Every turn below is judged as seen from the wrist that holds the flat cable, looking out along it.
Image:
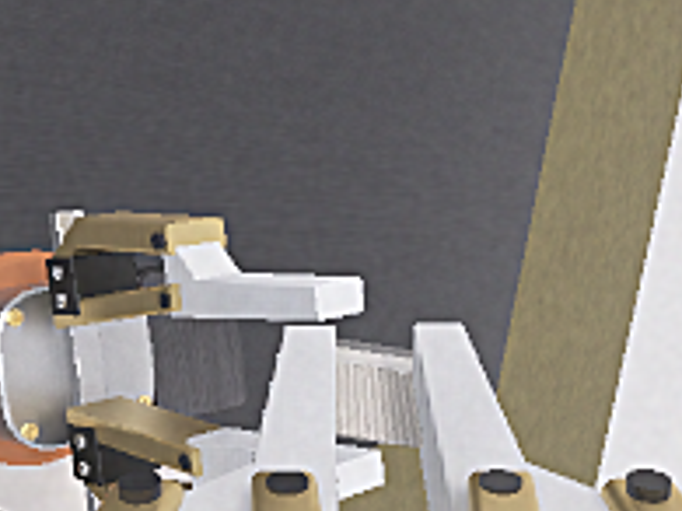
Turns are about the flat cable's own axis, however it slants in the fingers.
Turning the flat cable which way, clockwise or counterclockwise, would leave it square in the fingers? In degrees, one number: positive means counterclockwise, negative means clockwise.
10
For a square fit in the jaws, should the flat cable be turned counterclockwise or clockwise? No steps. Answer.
counterclockwise
